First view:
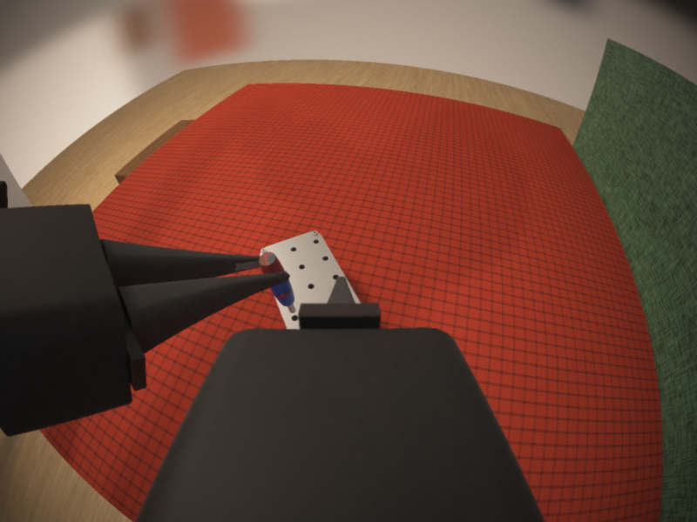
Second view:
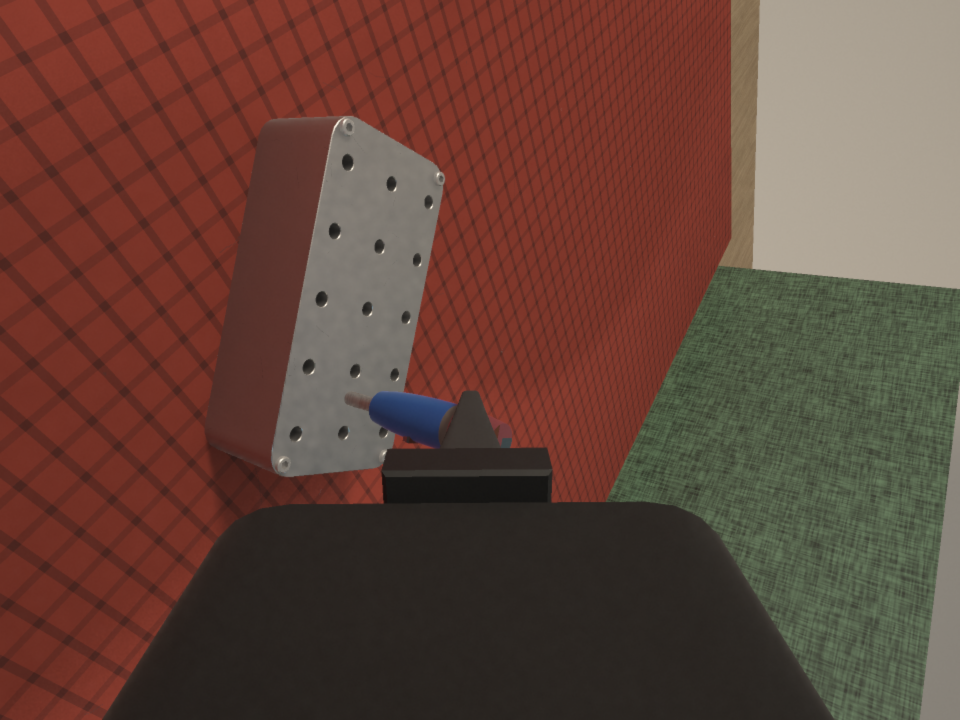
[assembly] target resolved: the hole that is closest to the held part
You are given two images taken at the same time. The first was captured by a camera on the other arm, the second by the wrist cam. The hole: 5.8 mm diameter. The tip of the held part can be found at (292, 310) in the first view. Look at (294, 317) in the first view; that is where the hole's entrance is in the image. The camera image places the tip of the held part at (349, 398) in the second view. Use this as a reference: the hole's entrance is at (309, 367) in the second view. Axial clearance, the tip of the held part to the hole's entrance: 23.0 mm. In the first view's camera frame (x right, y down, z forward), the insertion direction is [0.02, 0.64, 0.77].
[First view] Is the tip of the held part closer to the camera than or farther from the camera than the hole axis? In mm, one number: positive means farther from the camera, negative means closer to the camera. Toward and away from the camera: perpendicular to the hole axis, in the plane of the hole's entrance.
-6.8

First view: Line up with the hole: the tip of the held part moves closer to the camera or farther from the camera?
Farther

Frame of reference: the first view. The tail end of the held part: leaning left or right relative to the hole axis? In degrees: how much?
Left, 5.6 degrees

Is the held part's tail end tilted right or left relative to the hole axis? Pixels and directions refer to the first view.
Left

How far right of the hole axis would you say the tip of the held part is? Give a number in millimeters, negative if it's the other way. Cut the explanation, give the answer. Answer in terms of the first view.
0.2
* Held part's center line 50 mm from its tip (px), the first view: (274, 273)
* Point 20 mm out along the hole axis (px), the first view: (291, 305)
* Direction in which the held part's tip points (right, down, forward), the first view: [0.12, 0.62, 0.77]
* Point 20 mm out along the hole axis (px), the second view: (347, 377)
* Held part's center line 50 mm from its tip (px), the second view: (457, 429)
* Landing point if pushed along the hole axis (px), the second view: (305, 384)
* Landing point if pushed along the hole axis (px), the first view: (297, 324)
